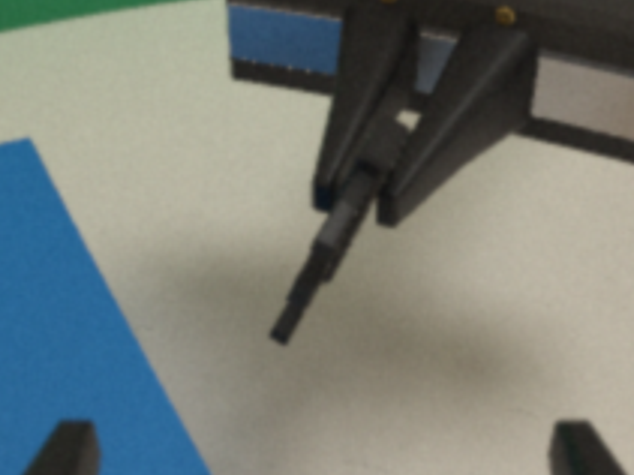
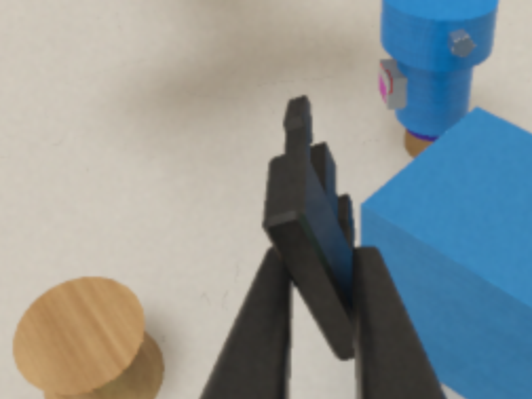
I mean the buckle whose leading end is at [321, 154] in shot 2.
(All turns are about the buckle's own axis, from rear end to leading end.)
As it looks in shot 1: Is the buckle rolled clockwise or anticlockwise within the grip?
clockwise
